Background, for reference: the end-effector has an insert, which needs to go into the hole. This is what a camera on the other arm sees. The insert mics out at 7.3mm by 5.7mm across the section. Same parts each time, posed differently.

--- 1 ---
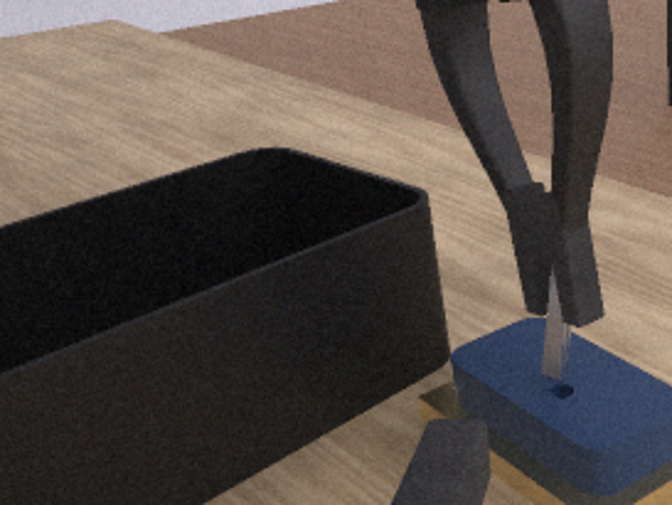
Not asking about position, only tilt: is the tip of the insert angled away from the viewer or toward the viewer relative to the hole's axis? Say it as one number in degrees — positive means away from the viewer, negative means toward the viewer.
-6
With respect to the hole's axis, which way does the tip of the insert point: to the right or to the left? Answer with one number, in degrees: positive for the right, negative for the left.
-9
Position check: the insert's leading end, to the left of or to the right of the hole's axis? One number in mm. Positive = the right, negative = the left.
-1.4
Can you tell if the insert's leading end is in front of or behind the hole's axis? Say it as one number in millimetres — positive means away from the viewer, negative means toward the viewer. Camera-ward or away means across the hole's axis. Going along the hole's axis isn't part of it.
4.6
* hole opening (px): [559, 391]
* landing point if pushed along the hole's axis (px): [554, 383]
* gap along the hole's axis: 2.5 mm

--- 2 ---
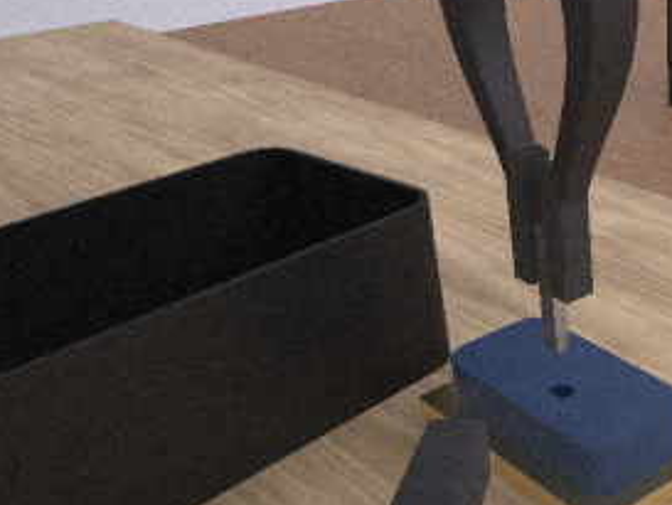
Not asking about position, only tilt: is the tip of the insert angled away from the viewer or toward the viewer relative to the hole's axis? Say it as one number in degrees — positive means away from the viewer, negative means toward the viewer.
0
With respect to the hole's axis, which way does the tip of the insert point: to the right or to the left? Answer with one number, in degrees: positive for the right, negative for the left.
0
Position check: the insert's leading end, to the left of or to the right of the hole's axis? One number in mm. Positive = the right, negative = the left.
0.0
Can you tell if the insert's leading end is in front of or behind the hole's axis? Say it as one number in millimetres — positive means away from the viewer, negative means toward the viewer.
0.0
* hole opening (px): [559, 391]
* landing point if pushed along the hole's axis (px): [559, 391]
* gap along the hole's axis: 14.7 mm

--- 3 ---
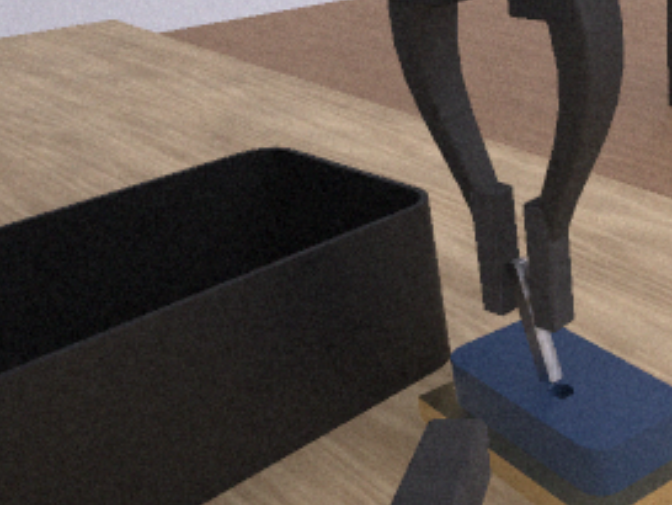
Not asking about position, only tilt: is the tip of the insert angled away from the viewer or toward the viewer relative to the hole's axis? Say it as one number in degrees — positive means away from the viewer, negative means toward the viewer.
-14
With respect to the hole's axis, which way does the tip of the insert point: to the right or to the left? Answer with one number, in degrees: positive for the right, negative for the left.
11
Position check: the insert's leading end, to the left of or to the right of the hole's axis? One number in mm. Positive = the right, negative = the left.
-2.2
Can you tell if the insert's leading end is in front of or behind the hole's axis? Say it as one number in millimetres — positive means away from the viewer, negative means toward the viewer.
2.7
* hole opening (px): [559, 391]
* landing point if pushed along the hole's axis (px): [551, 387]
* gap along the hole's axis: 2.4 mm

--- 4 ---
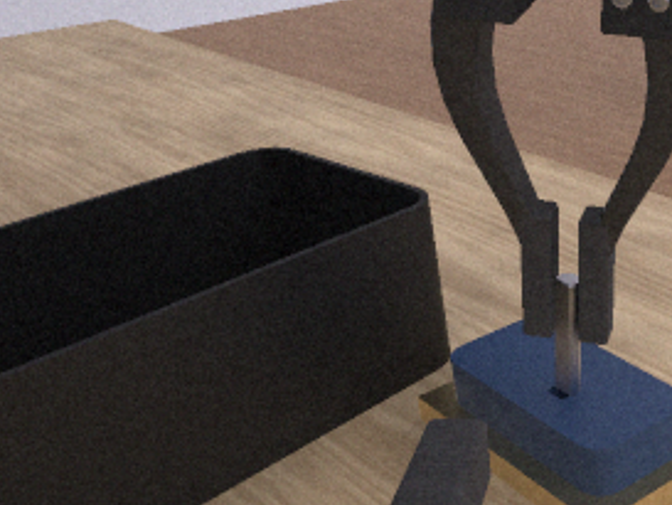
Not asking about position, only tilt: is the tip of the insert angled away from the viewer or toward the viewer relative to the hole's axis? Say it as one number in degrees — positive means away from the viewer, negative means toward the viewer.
5
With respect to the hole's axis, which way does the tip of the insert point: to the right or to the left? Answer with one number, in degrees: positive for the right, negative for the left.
-3
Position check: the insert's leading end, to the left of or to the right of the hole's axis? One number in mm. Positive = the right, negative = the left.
2.4
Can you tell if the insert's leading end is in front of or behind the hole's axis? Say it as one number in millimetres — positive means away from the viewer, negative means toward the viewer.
-3.1
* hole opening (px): [559, 391]
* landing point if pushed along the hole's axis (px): [568, 396]
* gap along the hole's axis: 2.5 mm

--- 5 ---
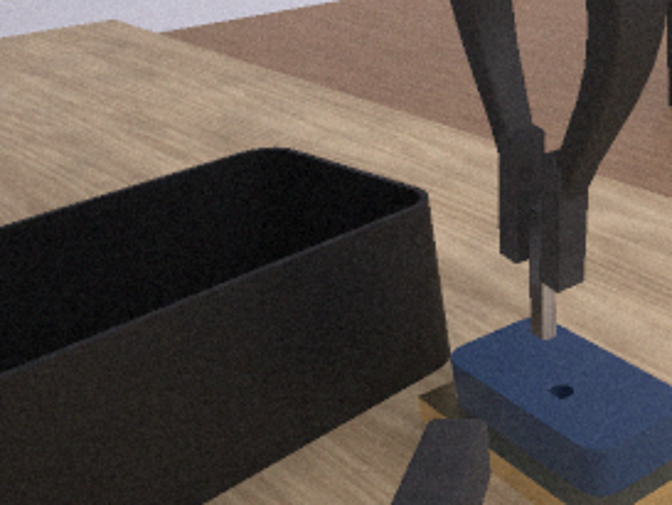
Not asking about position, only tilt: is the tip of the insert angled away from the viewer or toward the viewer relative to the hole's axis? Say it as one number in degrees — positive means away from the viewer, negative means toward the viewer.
-3
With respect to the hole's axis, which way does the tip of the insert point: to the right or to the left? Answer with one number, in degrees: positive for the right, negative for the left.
-4
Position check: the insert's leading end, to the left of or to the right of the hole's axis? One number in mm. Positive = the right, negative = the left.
-3.5
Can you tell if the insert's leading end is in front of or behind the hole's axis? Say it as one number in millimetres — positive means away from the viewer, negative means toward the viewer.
-2.3
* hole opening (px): [559, 391]
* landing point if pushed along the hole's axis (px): [548, 396]
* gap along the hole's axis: 20.4 mm

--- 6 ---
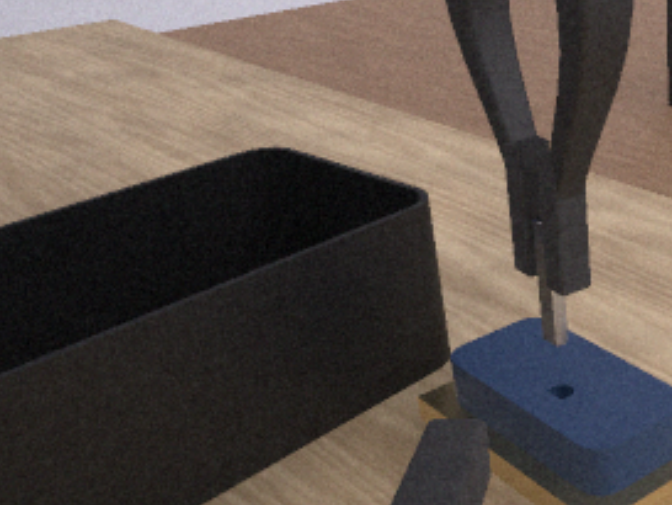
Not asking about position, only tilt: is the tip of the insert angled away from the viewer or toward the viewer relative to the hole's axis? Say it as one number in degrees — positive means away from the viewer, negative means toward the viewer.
0
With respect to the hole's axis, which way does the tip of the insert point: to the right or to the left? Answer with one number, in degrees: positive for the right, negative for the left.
0
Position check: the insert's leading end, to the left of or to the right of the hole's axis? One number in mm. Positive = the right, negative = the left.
-0.1
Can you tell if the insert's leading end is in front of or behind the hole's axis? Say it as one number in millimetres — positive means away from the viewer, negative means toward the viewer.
-0.1
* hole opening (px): [559, 391]
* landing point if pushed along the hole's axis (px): [559, 391]
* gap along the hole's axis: 17.1 mm
